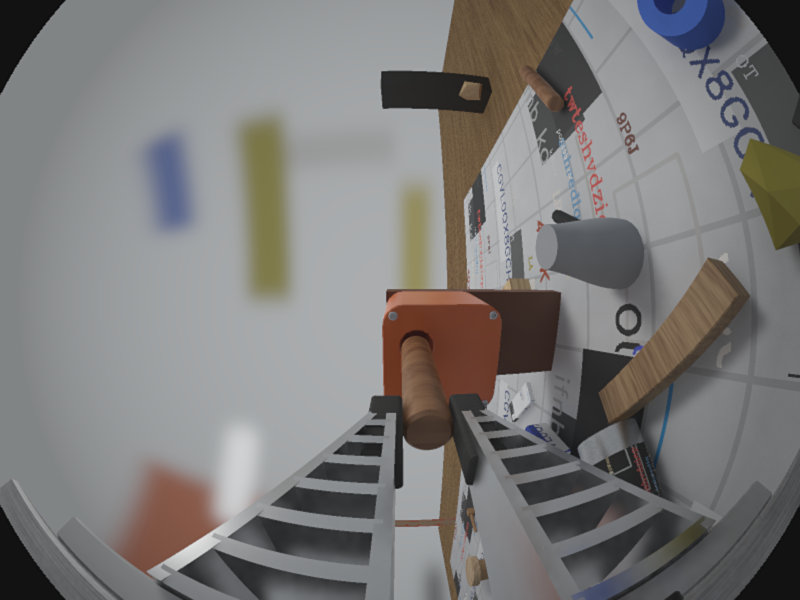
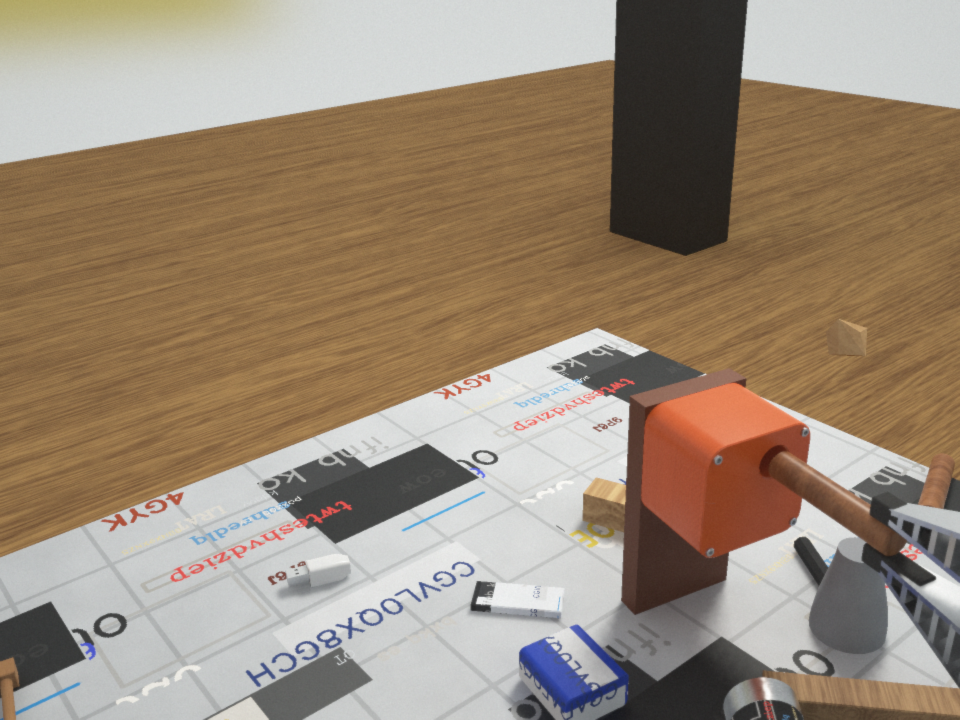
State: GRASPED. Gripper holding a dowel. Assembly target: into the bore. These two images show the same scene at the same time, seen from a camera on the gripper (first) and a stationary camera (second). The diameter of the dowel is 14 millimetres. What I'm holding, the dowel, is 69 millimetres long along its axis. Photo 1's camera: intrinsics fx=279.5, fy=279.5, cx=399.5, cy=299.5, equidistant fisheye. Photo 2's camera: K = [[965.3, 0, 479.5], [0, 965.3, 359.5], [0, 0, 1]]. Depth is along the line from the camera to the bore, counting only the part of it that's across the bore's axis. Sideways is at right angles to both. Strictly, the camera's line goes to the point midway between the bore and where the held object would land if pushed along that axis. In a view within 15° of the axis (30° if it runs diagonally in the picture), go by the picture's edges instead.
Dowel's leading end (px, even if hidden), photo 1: (415, 348)
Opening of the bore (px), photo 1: (416, 346)
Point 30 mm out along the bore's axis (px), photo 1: (421, 371)
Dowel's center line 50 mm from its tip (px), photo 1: (423, 399)
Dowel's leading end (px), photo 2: (778, 463)
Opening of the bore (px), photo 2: (774, 462)
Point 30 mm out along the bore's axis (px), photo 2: (821, 493)
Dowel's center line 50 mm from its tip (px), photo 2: (861, 519)
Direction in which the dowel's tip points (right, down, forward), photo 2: [-0.44, -0.38, 0.81]
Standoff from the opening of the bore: 3.0 mm
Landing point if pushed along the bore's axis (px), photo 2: (774, 460)
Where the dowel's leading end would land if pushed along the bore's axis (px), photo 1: (415, 347)
